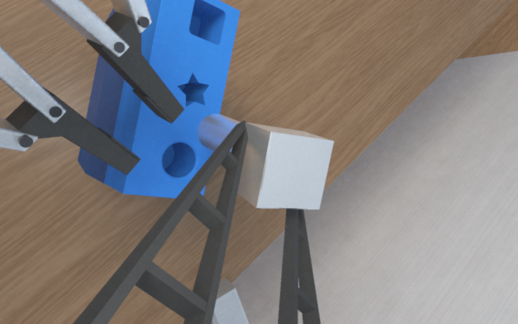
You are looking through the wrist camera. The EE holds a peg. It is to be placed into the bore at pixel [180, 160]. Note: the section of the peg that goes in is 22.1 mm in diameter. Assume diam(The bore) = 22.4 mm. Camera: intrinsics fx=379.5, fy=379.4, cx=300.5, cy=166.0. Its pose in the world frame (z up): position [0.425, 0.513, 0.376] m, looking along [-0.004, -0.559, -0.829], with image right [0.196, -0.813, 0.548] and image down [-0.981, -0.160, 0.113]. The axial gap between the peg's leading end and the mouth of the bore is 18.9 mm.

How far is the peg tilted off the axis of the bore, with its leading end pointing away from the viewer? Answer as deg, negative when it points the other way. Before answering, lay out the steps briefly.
Leading end at (214, 131)
50 mm back along its center line: (247, 148)
If it were straight, that would be at (265, 138)
The difference has a component of 14.1 px toward the viewer
At about 1.59 px/mm, that's 14.1 / 1.59 = 8.9 mm
Its rear end leans asin(8.9 / 50) = 10° that way, so its leading end points away from the viewer
Answer: 10
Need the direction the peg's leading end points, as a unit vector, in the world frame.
[0.13, 0.00, -0.99]
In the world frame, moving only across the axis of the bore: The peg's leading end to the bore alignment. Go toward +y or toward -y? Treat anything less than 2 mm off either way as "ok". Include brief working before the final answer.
Move toward the bottom of the picture ≈ 21.6 mm, along [-1.00, 0.01, 0.00]
Move away from the viewer ≈ -8.2 mm, along [-0.01, -0.98, -0.18]
y: 21.6 × 0.01 + -8.2 × -0.98 = 8.3 mm
Answer: +y
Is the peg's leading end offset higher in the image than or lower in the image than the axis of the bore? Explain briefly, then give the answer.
Leading end at (214, 131), bore at (180, 160)
Gap along the axis ≈ 18.9 mm
Pushed straight in, it lands at (199, 129)
Its miss has a component of 34.1 px toward the top of the picture
Scale that way ≈ 1.57 px/mm
Offset = 34.1 / 1.57 = 21.7 mm
Answer: Higher
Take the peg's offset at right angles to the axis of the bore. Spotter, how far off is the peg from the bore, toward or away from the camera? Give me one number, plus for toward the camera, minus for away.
-8.2 mm
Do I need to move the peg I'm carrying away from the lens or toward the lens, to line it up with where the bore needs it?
I need to move it toward the lens.
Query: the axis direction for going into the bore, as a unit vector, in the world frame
[0.00, 0.18, -0.98]
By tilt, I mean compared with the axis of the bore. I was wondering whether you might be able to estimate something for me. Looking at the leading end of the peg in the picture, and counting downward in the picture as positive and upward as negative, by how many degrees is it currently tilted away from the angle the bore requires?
-8°
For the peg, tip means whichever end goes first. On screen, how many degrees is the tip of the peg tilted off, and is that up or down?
8°, up
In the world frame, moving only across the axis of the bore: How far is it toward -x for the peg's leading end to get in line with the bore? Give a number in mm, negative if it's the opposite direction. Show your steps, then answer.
Move toward the bottom of the picture ≈ 21.6 mm, along [-1.00, 0.01, 0.00]
Move away from the viewer ≈ -8.2 mm, along [-0.01, -0.98, -0.18]
x: 21.6 × -1.0 + -8.2 × -0.01 = -21.5 mm
Answer: 21.5
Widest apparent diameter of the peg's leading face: 30 px
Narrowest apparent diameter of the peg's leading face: 28 px
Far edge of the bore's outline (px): (196, 163)
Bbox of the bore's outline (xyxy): [163, 142, 196, 178]
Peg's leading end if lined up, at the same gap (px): (195, 164)
